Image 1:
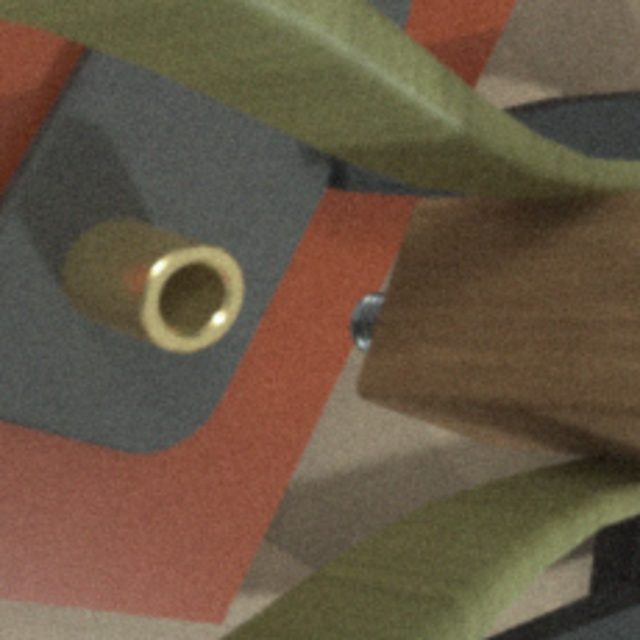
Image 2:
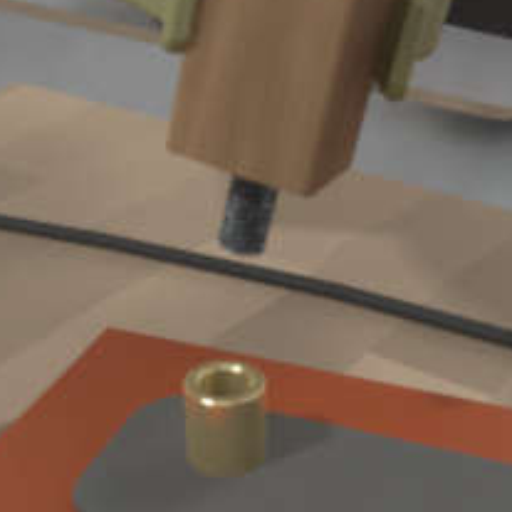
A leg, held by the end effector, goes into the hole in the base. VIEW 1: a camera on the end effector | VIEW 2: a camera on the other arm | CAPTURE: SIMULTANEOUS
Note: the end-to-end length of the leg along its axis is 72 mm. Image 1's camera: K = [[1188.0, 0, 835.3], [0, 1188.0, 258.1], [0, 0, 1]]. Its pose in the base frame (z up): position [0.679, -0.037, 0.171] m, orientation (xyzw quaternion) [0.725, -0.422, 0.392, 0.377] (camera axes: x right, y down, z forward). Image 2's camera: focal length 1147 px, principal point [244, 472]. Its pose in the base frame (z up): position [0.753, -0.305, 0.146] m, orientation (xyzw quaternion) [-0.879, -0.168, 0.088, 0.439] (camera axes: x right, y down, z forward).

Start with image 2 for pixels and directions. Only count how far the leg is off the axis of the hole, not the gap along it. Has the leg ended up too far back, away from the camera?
No

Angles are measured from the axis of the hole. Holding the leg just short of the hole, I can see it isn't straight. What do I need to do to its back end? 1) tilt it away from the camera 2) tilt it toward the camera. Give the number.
2

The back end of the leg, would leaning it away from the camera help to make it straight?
No

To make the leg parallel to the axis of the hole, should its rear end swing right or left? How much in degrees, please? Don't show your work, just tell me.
13 degrees left
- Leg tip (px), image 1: [375, 324]
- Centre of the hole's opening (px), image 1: [196, 298]
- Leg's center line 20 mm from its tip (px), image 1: [495, 328]
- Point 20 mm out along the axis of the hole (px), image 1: [305, 336]
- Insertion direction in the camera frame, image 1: [-0.89, -0.22, 0.41]
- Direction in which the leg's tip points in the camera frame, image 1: [-0.87, 0.01, 0.49]
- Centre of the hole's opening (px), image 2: [224, 380]
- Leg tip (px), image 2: [240, 247]
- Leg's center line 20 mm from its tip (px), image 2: [269, 124]
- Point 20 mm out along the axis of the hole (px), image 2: [222, 278]
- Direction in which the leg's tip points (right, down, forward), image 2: [-0.22, 0.83, 0.52]
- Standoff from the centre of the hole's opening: 27.2 mm
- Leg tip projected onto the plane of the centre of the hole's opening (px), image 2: [242, 391]
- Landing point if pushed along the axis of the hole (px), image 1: [223, 274]

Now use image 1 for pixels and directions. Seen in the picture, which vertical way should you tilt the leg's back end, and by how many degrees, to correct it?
Down, 11°

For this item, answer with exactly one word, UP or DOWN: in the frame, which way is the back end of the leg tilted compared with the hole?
UP
